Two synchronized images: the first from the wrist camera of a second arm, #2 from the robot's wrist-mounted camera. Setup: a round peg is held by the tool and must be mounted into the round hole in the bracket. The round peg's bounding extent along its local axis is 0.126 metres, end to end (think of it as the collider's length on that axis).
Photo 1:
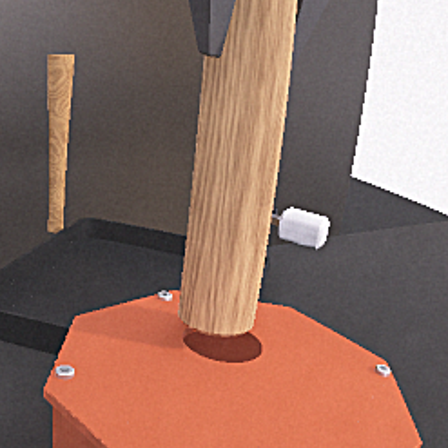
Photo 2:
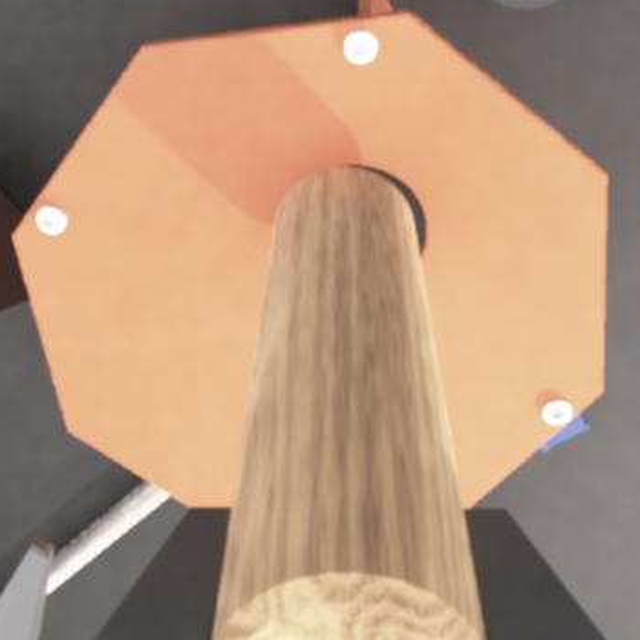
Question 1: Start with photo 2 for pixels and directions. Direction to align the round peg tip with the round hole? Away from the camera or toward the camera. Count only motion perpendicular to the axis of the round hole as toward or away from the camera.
away
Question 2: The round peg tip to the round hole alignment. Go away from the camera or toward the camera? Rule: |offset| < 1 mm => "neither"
away
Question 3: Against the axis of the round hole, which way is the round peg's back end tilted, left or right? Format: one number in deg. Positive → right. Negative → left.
1
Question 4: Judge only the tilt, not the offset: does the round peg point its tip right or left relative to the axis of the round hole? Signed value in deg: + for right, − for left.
-1
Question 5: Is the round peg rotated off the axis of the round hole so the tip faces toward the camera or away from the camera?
away
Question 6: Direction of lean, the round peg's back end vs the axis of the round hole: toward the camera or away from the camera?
toward
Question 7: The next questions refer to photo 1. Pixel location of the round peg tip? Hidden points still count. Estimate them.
(215, 322)
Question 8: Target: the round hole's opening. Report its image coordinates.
(222, 341)
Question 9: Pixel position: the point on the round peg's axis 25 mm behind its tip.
(224, 259)
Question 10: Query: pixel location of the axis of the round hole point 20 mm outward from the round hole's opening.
(231, 293)
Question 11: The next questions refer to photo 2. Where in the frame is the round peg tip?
(343, 231)
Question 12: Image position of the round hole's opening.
(353, 234)
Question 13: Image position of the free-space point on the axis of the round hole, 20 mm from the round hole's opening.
(352, 276)
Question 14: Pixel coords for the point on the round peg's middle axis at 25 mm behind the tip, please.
(343, 281)
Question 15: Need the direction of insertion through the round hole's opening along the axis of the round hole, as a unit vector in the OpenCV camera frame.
[0.09, -0.51, 0.86]
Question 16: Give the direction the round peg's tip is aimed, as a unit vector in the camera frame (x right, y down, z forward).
[0.07, -0.47, 0.88]
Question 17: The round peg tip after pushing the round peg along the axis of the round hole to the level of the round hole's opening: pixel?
(344, 217)
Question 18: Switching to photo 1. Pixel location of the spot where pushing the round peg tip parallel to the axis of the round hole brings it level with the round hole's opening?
(212, 337)
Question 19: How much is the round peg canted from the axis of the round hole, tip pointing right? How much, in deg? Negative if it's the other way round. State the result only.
1
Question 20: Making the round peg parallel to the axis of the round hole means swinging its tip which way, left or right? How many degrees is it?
left, 1°
